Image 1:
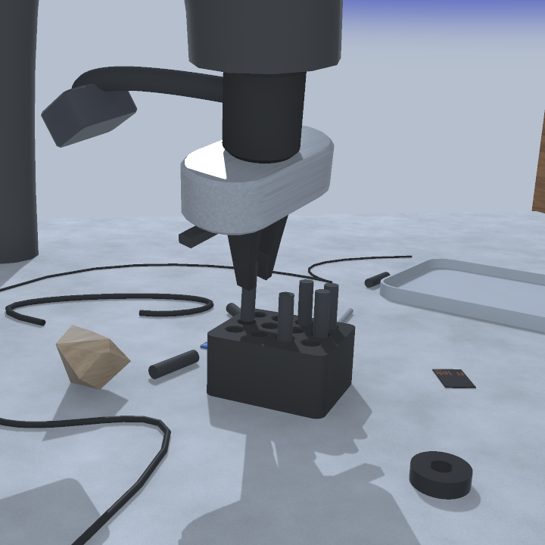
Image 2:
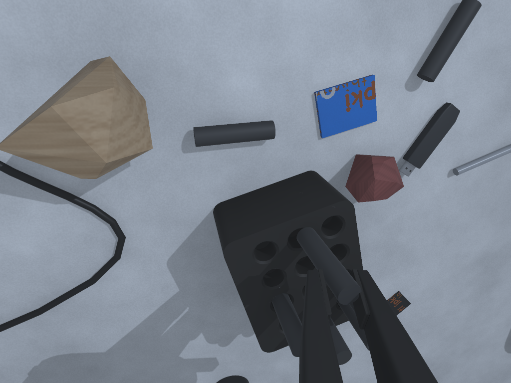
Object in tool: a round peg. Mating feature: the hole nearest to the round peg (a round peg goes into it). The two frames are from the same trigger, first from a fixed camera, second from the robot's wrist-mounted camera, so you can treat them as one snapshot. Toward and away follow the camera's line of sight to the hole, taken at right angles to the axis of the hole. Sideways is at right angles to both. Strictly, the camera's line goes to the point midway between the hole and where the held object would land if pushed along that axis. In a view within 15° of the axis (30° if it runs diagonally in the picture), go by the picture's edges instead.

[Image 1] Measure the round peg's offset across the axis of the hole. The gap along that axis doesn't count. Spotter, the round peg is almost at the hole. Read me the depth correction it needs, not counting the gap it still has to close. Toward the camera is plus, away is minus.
+3.4 mm
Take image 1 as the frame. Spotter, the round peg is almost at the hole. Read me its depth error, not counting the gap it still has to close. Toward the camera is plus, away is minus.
-3.4 mm
